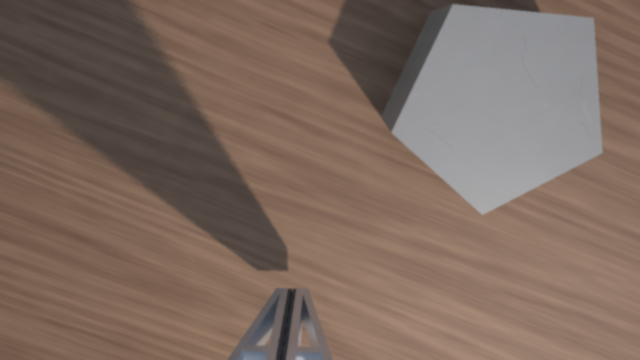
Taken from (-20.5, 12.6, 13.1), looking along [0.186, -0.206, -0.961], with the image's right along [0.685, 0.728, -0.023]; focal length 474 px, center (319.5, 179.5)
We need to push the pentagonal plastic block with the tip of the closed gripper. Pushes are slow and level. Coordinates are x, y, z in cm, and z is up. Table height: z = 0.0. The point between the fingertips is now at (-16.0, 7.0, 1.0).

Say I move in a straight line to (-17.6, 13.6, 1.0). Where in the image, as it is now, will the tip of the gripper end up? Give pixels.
(438, 101)

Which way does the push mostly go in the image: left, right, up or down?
up

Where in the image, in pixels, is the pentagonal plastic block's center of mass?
(487, 102)

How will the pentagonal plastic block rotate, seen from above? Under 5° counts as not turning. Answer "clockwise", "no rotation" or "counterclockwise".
clockwise

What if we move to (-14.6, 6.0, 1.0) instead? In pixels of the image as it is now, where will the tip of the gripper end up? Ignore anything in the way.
(302, 353)

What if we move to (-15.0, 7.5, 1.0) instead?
(329, 314)
